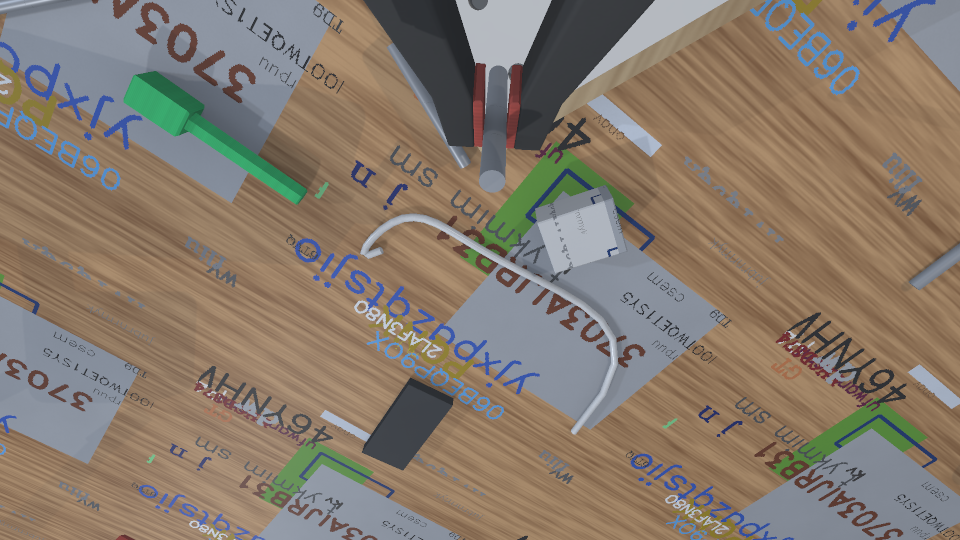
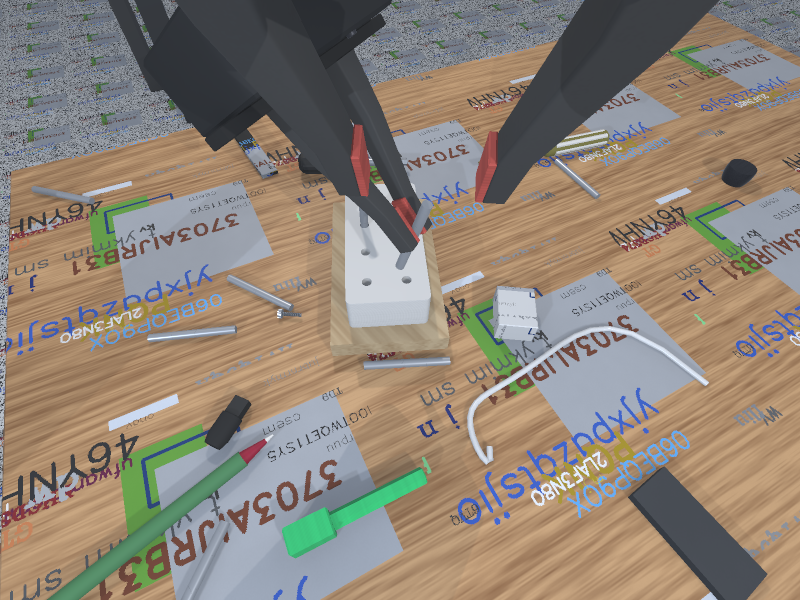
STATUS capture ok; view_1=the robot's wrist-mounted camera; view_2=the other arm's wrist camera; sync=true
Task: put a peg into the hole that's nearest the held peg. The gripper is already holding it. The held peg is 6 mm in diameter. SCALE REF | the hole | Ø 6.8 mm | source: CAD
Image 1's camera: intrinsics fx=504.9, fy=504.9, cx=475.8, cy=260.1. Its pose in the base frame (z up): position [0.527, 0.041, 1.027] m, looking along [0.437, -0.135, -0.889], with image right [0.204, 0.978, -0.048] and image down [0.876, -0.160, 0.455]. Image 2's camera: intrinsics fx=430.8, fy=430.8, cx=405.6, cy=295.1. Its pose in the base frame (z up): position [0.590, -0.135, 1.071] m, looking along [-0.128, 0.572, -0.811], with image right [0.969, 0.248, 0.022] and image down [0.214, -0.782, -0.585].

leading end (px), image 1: (498, 74)
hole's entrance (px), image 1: (517, 73)
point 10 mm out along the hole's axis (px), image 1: (518, 77)
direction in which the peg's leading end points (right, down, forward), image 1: [0.06, -0.67, 0.74]
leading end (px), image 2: (399, 265)
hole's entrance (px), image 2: (406, 279)
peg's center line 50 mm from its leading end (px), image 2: (421, 217)
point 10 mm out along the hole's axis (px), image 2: (406, 270)
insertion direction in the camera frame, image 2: [-0.02, 0.59, 0.81]
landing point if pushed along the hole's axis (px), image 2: (399, 285)
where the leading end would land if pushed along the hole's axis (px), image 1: (498, 67)

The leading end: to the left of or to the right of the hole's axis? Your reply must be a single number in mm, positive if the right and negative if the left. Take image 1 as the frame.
-7

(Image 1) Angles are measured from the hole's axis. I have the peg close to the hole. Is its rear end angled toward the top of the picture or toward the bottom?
Bottom

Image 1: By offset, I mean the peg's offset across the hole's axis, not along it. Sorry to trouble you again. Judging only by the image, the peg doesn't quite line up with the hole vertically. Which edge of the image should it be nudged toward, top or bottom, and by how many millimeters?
Bottom, 2 mm

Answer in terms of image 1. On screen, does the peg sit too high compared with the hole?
Yes

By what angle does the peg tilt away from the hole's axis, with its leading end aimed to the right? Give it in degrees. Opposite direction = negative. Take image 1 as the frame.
1

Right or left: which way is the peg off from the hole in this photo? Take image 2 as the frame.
It's off to the left.

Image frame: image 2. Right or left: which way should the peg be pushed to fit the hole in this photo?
It should be pushed to the right.
